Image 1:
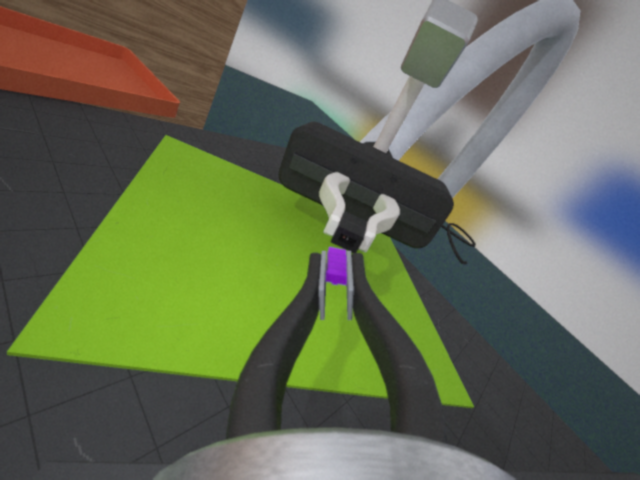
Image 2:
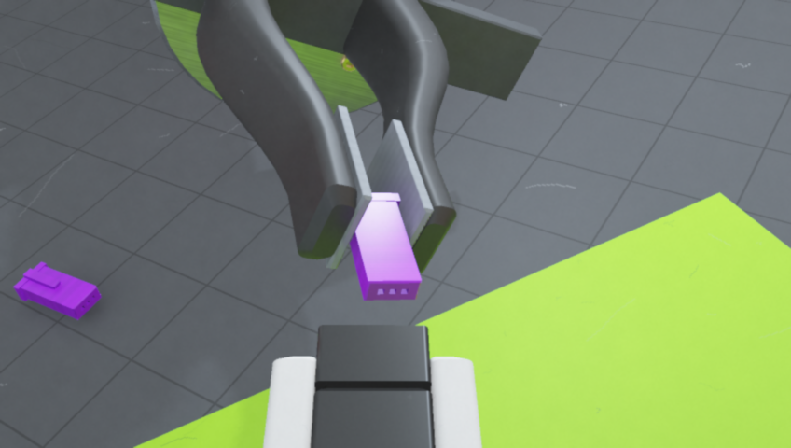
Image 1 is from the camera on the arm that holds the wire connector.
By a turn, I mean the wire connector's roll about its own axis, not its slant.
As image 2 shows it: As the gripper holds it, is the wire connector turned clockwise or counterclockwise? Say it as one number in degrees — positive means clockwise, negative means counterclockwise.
-13
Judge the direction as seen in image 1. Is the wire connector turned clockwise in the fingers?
Yes
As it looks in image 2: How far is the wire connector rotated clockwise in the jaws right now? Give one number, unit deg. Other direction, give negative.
-13
